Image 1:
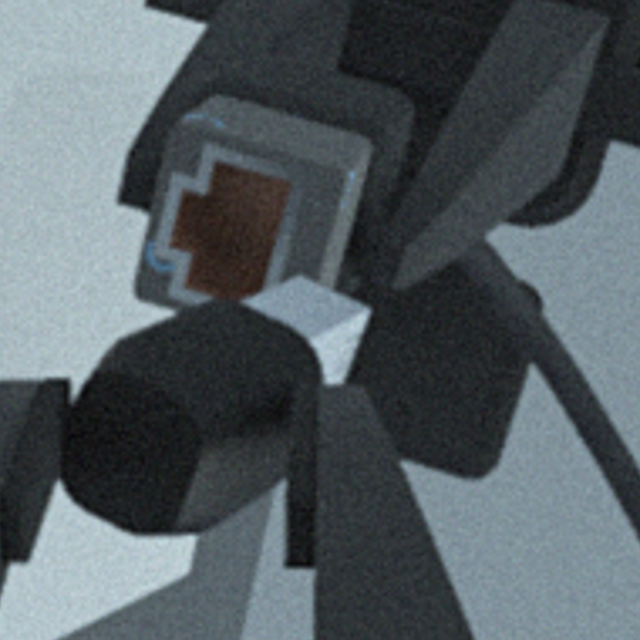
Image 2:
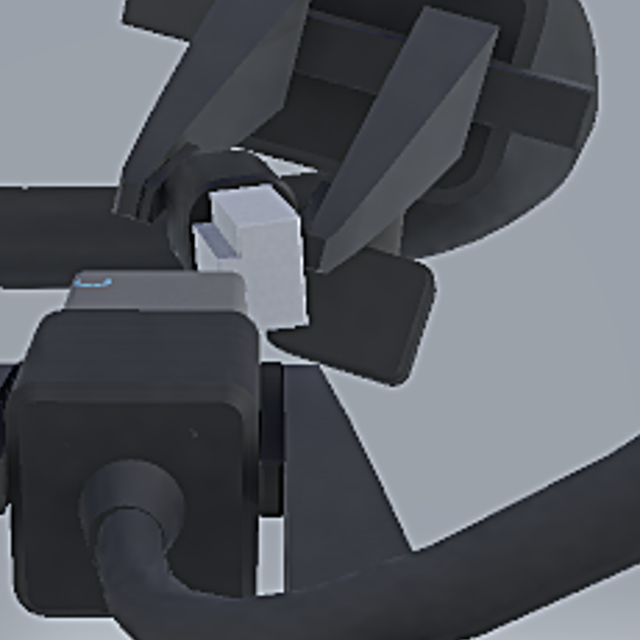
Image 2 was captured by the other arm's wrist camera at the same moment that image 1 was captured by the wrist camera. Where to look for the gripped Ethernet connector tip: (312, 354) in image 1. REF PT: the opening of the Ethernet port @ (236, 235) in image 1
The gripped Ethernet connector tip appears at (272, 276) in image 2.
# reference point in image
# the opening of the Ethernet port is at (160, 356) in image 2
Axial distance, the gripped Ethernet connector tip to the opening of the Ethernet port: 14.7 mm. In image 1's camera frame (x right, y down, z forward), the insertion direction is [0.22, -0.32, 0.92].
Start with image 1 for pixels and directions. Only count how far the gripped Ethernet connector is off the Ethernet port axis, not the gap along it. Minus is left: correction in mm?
-9.5 mm
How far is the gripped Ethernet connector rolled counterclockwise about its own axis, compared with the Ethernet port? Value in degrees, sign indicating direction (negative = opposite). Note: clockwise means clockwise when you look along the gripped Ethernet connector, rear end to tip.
-5
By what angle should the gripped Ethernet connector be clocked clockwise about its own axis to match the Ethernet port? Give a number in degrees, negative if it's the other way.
-5
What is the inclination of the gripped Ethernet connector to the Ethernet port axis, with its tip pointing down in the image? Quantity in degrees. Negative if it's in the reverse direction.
3
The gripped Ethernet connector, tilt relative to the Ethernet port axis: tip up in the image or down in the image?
Down
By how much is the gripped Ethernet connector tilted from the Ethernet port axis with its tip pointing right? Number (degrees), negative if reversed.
12
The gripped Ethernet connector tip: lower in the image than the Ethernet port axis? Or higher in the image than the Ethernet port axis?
Lower
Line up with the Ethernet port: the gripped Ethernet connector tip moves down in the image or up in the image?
Up
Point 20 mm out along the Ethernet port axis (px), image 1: (186, 289)
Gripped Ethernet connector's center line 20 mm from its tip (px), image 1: (213, 408)
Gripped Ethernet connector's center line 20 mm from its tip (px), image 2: (234, 228)
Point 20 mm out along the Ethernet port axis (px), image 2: (171, 297)
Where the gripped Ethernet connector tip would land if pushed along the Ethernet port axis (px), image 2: (272, 318)
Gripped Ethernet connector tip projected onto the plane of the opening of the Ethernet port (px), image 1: (340, 310)
